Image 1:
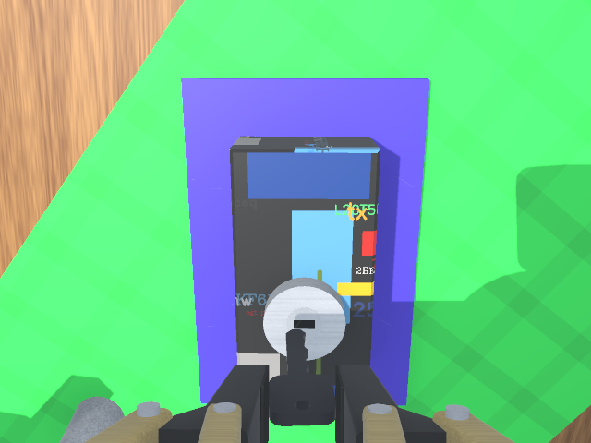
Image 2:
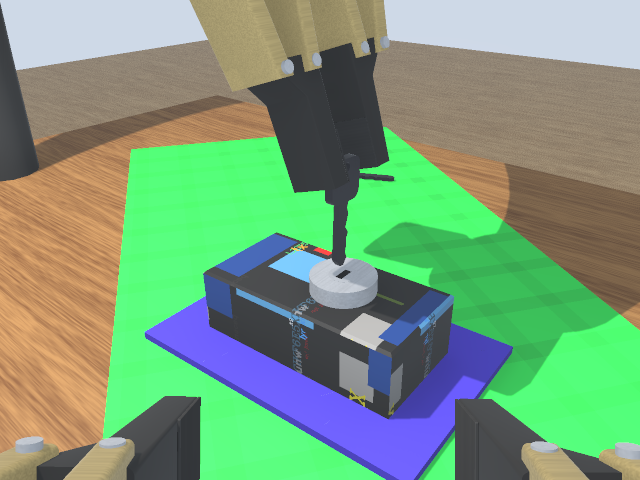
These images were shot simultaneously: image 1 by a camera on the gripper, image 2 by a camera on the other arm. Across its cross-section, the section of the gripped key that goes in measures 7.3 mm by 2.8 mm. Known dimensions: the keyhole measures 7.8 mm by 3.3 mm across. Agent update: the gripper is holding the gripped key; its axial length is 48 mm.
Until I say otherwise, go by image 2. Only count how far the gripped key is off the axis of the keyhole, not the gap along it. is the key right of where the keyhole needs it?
no
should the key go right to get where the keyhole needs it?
yes
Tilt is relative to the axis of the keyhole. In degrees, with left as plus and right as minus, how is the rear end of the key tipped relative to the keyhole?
-2°
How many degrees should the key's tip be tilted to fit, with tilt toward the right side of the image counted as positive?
2°
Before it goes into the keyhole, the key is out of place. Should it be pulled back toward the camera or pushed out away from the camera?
Pushed out
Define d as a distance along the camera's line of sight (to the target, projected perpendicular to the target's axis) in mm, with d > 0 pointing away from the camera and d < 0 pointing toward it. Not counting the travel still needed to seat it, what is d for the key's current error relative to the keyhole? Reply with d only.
-2.3
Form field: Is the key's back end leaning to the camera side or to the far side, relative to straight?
The back end leans 3° to the far side.
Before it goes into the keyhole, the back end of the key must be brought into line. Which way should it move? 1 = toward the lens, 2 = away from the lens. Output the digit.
1
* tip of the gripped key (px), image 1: [296, 332]
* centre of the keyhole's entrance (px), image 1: [304, 324]
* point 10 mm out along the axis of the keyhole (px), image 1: [304, 337]
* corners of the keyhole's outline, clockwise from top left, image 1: [293, 320], [315, 320], [314, 328], [293, 328]
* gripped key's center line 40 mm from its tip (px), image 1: [301, 401]
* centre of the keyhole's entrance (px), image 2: [343, 274]
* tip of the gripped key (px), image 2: [339, 264]
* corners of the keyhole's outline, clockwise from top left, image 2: [335, 276], [345, 269], [351, 271], [341, 279]
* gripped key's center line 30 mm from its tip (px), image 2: [341, 199]
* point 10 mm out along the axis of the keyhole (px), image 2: [343, 254]
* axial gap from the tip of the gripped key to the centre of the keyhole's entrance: 6.4 mm
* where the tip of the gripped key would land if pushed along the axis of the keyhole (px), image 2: [339, 277]
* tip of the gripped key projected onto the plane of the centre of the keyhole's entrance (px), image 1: [296, 323]
